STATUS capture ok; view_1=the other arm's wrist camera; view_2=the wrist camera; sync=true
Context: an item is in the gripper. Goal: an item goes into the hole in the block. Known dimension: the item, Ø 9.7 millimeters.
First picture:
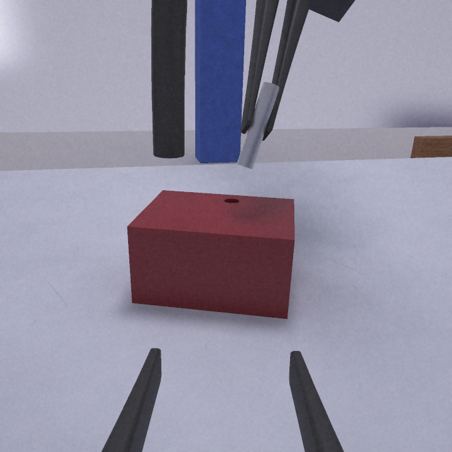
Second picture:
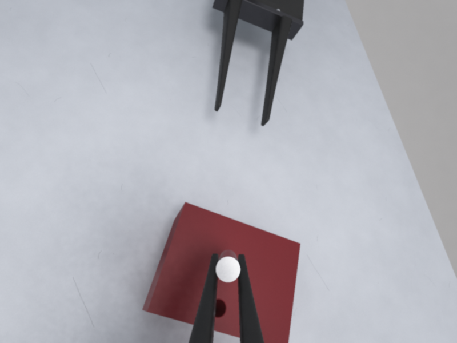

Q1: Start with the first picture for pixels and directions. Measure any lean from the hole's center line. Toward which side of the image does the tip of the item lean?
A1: Left
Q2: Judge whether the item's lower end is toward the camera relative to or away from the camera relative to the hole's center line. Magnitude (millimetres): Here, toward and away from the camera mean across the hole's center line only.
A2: toward, 25 mm
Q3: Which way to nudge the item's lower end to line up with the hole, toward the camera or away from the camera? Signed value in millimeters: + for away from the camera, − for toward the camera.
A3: 25
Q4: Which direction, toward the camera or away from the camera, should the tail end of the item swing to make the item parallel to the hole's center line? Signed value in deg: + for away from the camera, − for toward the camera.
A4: -15.8
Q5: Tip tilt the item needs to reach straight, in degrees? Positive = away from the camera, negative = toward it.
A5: +15.8°
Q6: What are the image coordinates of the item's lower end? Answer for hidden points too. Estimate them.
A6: (244, 166)
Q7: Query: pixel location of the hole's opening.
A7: (231, 200)
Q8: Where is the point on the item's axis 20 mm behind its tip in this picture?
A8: (255, 133)
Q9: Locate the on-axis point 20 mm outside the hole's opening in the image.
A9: (232, 170)
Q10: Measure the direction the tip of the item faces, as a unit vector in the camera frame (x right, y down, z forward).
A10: [-0.31, 0.94, 0.10]
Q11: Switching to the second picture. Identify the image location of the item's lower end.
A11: (228, 258)
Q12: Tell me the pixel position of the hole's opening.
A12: (218, 308)
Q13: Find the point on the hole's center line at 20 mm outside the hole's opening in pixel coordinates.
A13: (228, 308)
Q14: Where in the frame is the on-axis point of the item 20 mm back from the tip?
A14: (228, 262)
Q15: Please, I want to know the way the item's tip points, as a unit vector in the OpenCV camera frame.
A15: [0.00, 0.21, 0.98]
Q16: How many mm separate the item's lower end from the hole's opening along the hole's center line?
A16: 29 mm
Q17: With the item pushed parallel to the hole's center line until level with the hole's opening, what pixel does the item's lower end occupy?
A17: (214, 264)
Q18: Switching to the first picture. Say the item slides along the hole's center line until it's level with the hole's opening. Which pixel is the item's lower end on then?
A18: (242, 213)
